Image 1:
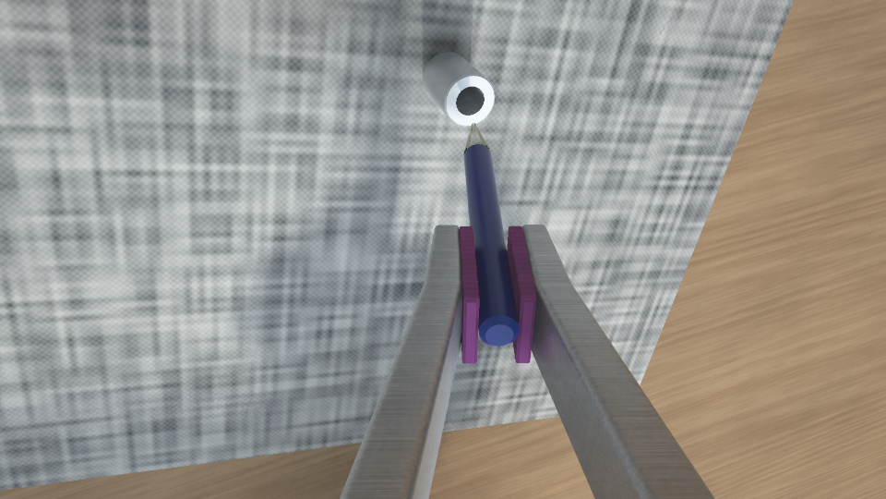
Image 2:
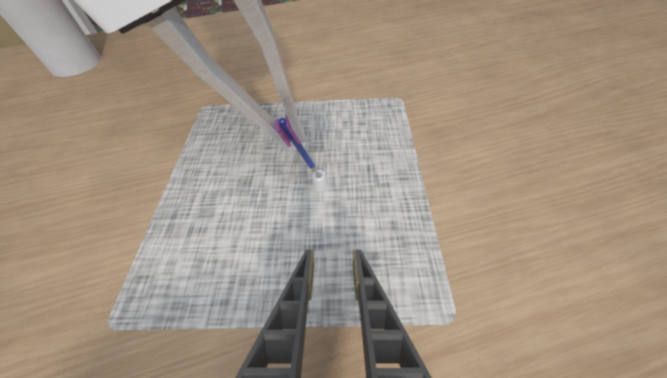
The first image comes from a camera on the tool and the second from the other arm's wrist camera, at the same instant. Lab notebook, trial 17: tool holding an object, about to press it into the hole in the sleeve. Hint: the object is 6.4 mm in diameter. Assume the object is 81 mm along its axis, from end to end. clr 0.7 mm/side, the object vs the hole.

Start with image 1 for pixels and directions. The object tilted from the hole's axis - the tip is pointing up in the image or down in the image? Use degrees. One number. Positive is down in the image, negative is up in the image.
-1
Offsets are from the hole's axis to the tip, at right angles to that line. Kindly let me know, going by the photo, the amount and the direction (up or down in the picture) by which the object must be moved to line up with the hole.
Up, 5 mm
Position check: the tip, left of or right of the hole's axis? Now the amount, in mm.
0 mm
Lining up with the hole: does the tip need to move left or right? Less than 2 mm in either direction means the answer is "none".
none
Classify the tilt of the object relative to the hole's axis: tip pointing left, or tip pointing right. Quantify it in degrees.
18 degrees right
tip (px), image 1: x=473, y=125
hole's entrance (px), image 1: x=470, y=101
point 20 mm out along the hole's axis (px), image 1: x=500, y=131
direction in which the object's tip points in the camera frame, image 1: [-0.01, -0.56, 0.83]
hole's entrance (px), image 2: x=318, y=174
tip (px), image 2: x=318, y=176
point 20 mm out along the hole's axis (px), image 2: x=317, y=161
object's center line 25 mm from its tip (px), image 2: x=308, y=161
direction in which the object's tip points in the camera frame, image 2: [0.33, 0.52, 0.78]
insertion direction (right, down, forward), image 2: [0.04, 0.61, 0.79]
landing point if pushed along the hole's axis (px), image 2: x=319, y=178
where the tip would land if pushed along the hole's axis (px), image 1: x=468, y=119
